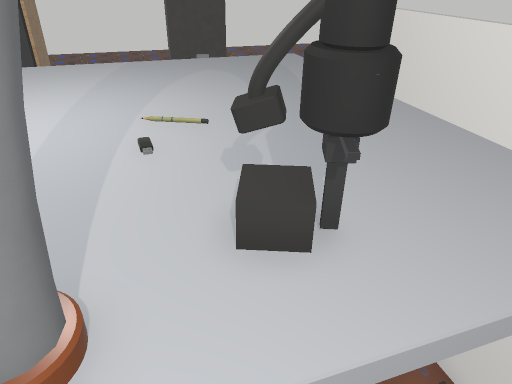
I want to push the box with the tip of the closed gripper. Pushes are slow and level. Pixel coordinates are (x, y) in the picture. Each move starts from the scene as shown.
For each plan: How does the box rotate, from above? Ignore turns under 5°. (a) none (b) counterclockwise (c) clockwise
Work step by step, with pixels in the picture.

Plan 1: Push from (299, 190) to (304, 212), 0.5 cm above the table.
Center of mass: (275, 205)
Looking along the push, its line passes 3.1 cm left of the center of mass.
Pushing on the left turns it clockwise.
Answer: c

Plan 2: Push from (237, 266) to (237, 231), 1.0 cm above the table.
Center of mass: (275, 205)
Looking along the push, its line passes 3.5 cm left of the center of mass.
Pushing on the left turns it clockwise.
Answer: c
